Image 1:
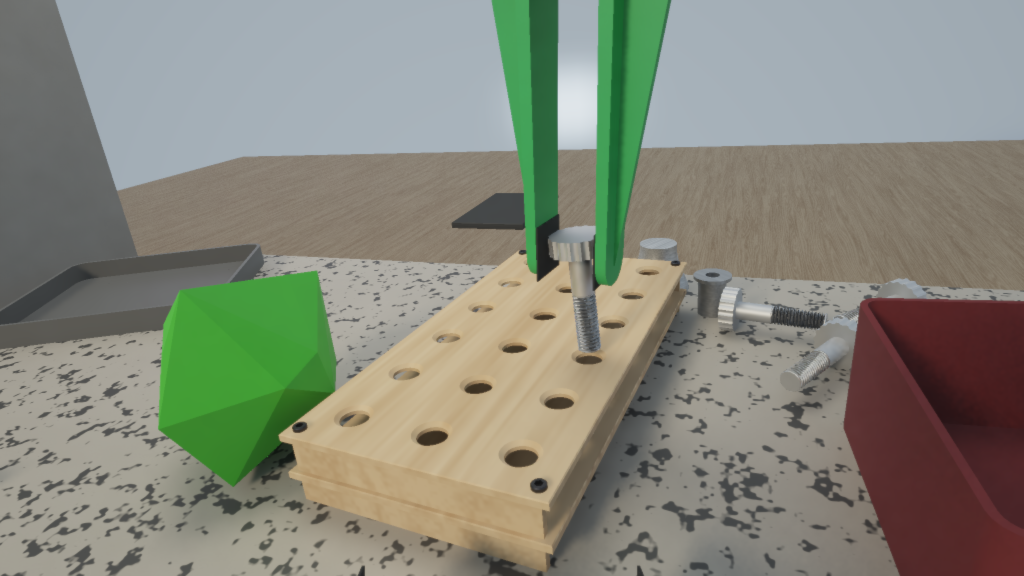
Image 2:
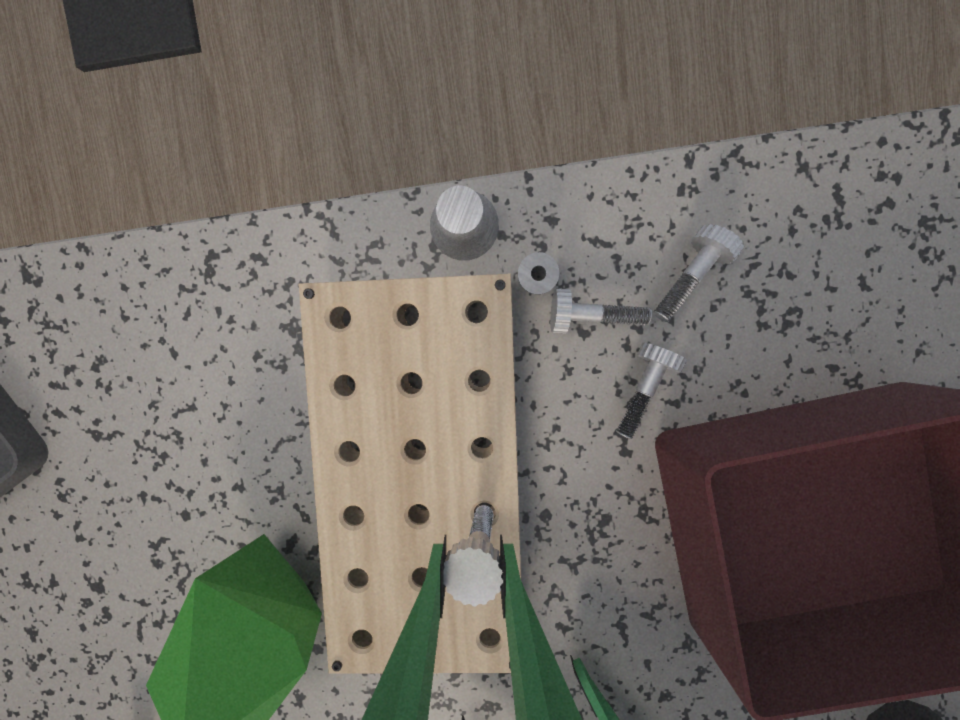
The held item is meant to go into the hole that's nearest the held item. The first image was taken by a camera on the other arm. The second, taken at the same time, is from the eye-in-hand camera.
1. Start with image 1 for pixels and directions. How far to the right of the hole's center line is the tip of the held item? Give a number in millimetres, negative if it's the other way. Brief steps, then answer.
Tip at [589, 348], hole at [588, 355]
Gap along the axis ≈ 2.8 mm
Pushed straight in, it lands at [589, 354]
Its miss has a component of 1.1 px right
Scale that way ≈ 2.35 px/mm
Offset = 1.1 / 2.35 = 0.5 mm
Answer: +0.5
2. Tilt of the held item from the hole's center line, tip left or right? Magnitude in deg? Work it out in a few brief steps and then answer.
Tip at [589, 348]
50 mm back along its center line: [577, 236]
If it were straight, that would be at [585, 236]
The difference has a component of 7.8 px left
At about 2.52 px/mm, that's 7.8 / 2.52 = 3.1 mm
Its back end leans asin(3.1 / 50) = 4° that way, so its tip points right
Answer: 4 degrees right
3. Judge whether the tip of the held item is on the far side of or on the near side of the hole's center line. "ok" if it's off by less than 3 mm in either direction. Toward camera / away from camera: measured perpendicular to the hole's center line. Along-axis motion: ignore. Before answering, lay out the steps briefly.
Image 1: tip at [589, 348], hole at [588, 355]
Image 2: tip at [484, 513], hole at [484, 514]
Let g be the gap along the axis, d the offset away from image 1's camera, and s the offset to the right in image 1
s ≈ 0.5 mm
In image 1 it looks 3.2 mm out along the axis: 0.88 g + 0.48 d = 3.2
In image 2 it looks -0.2 mm out along the axis: 0.44 g - 0.81 d - 0.38 s = -0.2
Solving: g = 2.8 mm, d = 1.5 mm
Answer: ok
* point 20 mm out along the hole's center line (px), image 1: [587, 313]
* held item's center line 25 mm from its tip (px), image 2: [479, 540]
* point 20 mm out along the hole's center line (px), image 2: [483, 534]
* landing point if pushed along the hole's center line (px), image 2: [484, 511]
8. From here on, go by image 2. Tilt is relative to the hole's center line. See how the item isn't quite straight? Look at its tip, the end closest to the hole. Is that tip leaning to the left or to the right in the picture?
Right
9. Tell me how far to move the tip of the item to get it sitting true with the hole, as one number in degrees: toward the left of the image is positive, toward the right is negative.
4°
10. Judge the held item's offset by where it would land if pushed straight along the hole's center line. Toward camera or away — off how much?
1.6 mm toward the camera.
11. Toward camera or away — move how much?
1.6 mm away from the camera.
